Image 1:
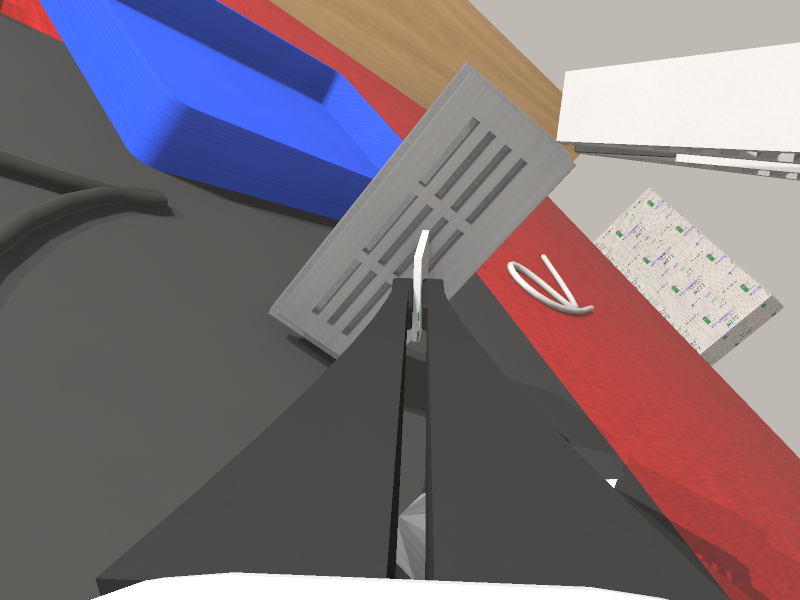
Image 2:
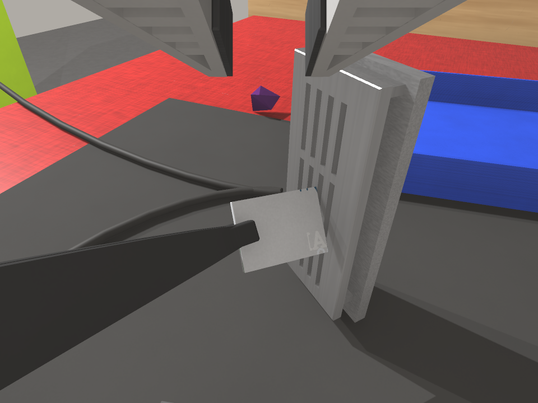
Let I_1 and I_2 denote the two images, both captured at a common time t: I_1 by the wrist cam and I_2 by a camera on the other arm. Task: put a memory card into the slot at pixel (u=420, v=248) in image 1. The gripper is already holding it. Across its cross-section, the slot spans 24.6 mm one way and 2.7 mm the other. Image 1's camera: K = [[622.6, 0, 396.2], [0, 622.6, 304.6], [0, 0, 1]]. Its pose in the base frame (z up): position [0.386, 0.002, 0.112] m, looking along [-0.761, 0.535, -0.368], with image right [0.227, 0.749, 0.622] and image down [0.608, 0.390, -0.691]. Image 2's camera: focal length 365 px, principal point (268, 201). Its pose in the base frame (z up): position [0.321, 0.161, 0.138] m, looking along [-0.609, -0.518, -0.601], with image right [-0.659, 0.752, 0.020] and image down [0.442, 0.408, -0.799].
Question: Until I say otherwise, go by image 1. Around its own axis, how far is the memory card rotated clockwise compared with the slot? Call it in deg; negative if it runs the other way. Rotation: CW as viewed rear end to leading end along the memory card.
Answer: -38.0

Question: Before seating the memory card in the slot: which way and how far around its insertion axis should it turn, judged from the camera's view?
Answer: clockwise 38.0°

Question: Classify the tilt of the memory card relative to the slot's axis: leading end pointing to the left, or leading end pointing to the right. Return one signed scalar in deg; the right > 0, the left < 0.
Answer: 3.9

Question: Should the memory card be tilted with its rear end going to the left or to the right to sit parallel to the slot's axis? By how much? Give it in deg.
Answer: Right, 3.9 degrees

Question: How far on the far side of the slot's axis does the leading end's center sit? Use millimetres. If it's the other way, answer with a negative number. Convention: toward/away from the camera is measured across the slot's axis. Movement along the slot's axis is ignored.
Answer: 5.9

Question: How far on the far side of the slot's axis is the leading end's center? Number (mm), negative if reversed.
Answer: 5.9

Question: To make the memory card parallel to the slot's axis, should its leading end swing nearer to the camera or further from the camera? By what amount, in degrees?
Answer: Nearer, 6.3 degrees

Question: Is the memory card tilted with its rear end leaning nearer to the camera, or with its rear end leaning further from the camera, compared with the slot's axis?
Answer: Nearer
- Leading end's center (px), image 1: (424, 267)
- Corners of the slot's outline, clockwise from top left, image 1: (442, 216), (449, 221), (399, 278), (392, 273)
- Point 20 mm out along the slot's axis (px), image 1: (419, 273)
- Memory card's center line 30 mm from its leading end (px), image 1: (417, 298)
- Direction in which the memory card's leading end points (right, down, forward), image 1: [0.11, -0.34, 0.94]
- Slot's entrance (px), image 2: (318, 202)
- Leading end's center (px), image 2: (321, 219)
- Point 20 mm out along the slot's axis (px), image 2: (270, 218)
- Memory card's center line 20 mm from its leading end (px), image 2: (270, 230)
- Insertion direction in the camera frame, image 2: [0.88, -0.28, 0.40]
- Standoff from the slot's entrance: 1.5 mm
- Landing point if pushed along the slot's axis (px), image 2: (324, 217)
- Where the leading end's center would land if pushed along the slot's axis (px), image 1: (424, 265)
